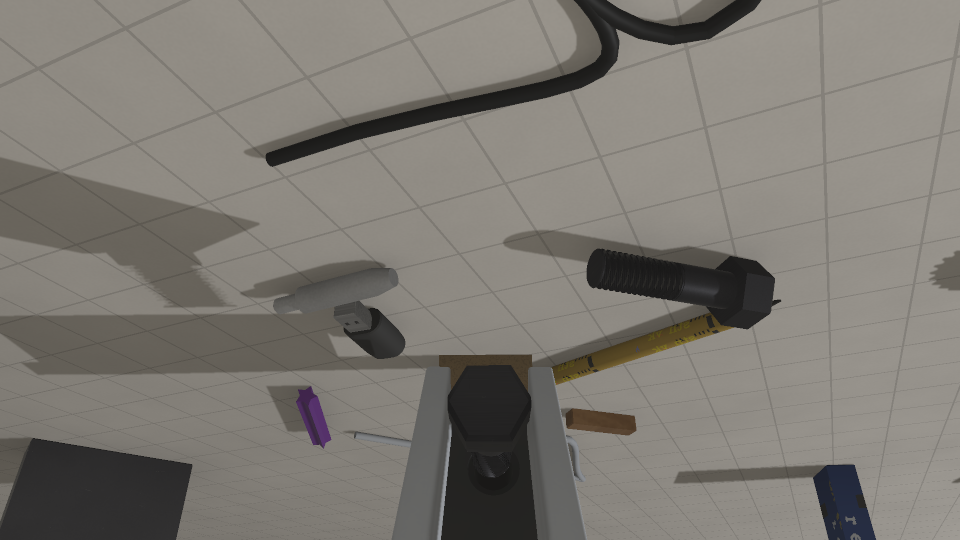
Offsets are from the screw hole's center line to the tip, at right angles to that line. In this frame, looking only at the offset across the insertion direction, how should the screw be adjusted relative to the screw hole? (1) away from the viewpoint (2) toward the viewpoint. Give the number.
2
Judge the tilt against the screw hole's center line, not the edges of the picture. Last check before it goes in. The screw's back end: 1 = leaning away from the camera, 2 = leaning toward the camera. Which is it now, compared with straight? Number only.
2
